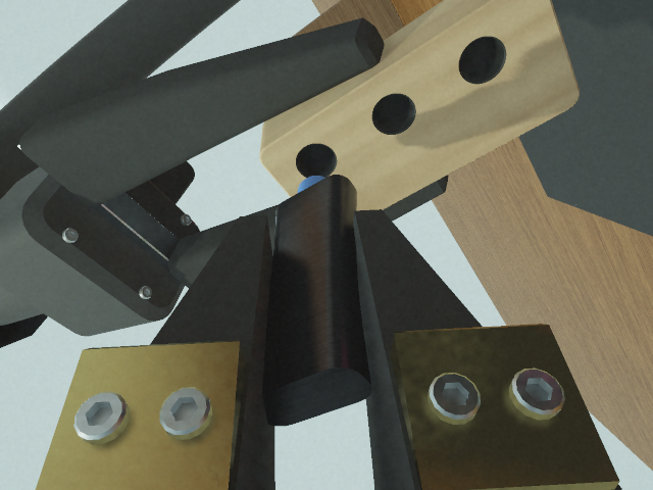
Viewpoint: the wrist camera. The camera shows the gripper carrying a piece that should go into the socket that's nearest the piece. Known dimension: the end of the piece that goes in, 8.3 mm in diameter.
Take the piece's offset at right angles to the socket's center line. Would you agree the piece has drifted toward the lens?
Yes

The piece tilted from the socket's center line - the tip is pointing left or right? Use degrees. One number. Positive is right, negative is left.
4

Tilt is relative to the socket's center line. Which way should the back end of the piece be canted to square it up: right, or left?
It should be canted right.
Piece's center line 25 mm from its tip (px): (313, 264)
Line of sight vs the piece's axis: 33°
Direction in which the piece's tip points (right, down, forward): [0.02, -0.64, 0.77]
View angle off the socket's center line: 30°
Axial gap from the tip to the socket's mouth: 12.9 mm
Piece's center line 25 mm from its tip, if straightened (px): (322, 264)
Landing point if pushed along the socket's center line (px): (314, 159)
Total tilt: 4°
